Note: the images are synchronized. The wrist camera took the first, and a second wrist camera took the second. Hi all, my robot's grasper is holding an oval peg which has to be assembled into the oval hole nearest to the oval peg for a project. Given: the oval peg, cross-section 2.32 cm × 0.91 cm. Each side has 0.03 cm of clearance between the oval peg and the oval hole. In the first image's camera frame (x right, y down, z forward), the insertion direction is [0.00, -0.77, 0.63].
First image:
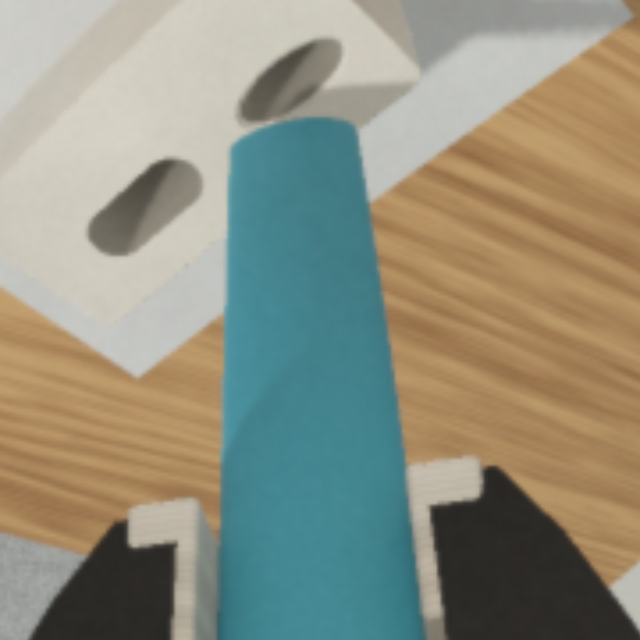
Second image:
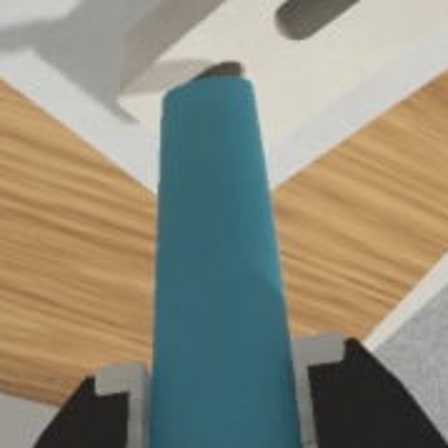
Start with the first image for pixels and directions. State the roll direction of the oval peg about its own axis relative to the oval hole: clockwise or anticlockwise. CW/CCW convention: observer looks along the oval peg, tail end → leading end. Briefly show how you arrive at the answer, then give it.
Across its leading end, its midline runs from (237, 149) to (348, 128)
Matched to the oval hole, that would run from (252, 171) to (335, 105)
So it's rolled about 31° clockwise
So: clockwise

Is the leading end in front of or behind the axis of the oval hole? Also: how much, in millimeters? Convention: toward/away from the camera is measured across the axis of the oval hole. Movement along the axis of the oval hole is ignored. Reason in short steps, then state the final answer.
The first image: leading end at (292, 138), oval hole at (291, 84)
The second image: leading end at (207, 91), oval hole at (205, 92)
Let g be the gap along the axis, d the offset away from the first image's camera, and s the offset to the right in the first image
s ≈ -0.4 mm
In the first image it looks 9.8 mm out along the axis: 0.47 g + 0.88 d = 9.8
In the second image it looks -0.3 mm out along the axis: 0.5 g - 0.87 d + 0.01 s = -0.3
Solving: g = 9.7 mm, d = 5.9 mm
So: 5.9 mm behind

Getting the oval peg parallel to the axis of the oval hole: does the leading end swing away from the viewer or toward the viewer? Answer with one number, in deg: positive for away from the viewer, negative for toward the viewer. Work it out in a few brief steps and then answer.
Leading end at (292, 138)
50 mm back along its center line: (304, 320)
If it were straight, that would be at (304, 320)
The difference has a component of 0.0 px toward the viewer
At about 5.31 px/mm, that's 0.0 / 5.31 = 0.0 mm
Its tail end leans asin(0.0 / 50) = 0° that way
So: 0

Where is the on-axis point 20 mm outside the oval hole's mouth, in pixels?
(295, 139)

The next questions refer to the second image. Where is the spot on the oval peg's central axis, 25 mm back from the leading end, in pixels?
(210, 146)

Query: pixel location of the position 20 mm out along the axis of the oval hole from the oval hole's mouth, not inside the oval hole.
(208, 132)

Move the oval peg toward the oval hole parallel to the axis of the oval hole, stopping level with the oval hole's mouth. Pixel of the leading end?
(205, 72)

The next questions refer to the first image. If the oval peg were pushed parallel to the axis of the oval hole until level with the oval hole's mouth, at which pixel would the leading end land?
(291, 111)
